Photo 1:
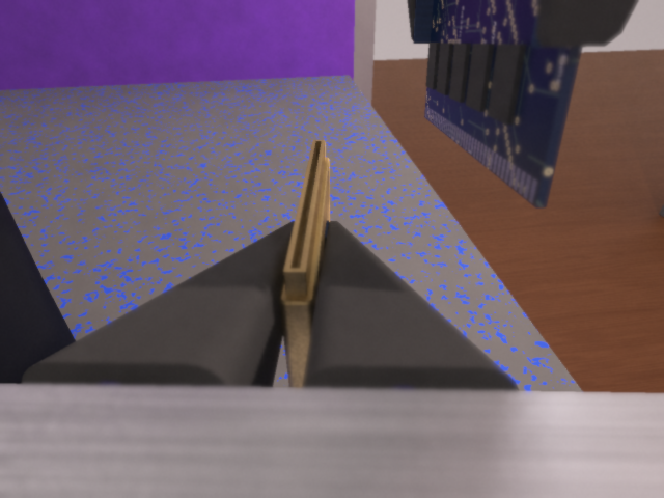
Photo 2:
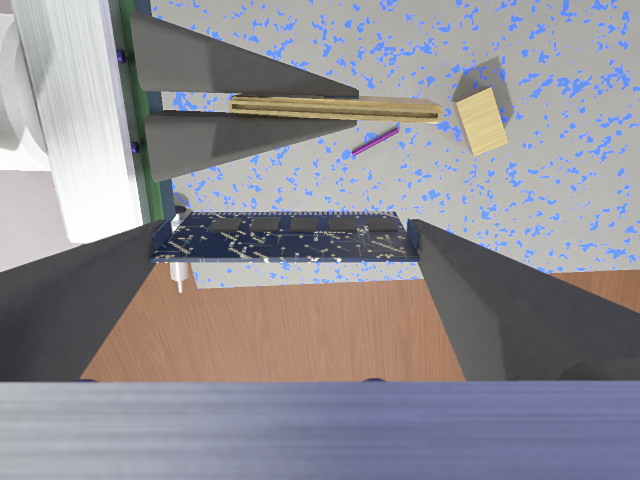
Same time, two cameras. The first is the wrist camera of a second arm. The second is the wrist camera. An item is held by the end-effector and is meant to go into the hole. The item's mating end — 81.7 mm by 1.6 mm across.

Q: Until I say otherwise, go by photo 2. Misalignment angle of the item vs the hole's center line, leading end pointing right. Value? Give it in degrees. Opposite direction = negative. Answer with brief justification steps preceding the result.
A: Leading end at (293, 213)
30 mm back along its center line: (287, 243)
If it were straight, that would be at (278, 243)
The difference has a component of 9.1 px right
At about 2.97 px/mm, that's 9.1 / 2.97 = 3.1 mm
Its back end leans asin(3.1 / 30) = 6° that way, so its leading end points left
Answer: -6
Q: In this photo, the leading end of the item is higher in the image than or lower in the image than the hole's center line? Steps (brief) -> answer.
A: Leading end at (293, 213), hole at (332, 111)
Gap along the axis ≈ 16.0 mm
Pushed straight in, it lands at (299, 201)
Its miss has a component of 90.5 px down in the image
Scale that way ≈ 2.39 px/mm
Offset = 90.5 / 2.39 = 37.9 mm
Answer: Lower
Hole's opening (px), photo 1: (310, 186)
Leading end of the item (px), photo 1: (462, 146)
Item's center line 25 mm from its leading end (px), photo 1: (476, 28)
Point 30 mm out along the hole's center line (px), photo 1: (304, 75)
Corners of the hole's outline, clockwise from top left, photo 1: (315, 142), (321, 142), (300, 264), (291, 263)
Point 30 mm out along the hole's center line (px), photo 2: (326, 120)
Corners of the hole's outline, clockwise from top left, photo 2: (235, 104), (434, 113), (433, 118), (235, 109)
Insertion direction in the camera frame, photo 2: [0.10, -0.40, 0.91]
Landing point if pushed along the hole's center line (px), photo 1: (453, 206)
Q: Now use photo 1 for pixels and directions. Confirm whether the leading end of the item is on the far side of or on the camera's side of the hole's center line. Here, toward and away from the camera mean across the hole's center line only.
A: Camera's side
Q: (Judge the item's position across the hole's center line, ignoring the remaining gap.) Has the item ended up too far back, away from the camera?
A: No
